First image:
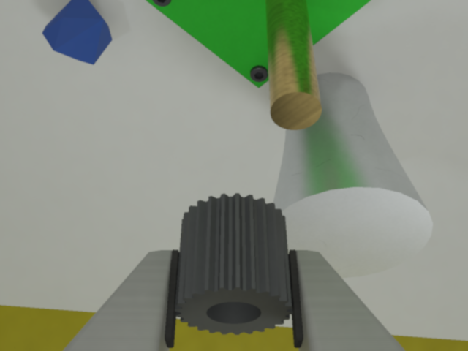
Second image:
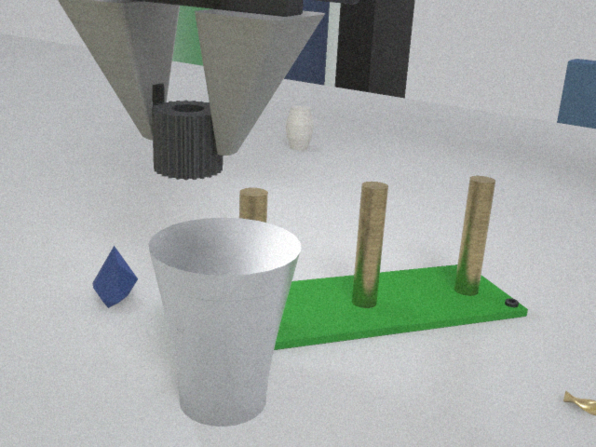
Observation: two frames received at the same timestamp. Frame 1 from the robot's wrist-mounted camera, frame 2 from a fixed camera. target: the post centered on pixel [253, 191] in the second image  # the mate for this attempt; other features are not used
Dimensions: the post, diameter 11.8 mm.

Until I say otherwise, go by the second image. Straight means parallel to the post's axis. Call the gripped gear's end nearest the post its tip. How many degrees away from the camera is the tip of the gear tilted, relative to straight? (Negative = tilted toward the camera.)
2°
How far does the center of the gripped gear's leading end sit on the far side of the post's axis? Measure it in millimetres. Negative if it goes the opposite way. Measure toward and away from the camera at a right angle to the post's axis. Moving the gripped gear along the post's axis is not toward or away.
-13.9
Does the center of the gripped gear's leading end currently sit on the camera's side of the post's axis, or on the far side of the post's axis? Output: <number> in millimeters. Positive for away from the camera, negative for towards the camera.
-13.9
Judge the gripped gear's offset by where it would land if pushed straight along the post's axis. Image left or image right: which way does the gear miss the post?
Image left
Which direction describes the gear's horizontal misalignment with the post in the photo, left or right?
Left
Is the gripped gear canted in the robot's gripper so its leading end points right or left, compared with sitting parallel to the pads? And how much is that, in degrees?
0°
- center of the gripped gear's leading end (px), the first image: (233, 223)
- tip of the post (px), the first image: (295, 111)
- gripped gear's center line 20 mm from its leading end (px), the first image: (233, 297)
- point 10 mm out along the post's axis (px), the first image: (298, 143)
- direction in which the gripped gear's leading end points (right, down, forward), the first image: [0.00, -0.78, 0.62]
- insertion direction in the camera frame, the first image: [0.02, -0.76, 0.65]
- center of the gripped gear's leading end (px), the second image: (188, 168)
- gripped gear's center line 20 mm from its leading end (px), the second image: (187, 118)
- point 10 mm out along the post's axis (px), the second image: (254, 168)
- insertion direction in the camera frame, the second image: [-0.05, 0.94, 0.34]
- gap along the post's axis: 13.4 mm
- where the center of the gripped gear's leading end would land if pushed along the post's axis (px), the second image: (188, 201)
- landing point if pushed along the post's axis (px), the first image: (234, 182)
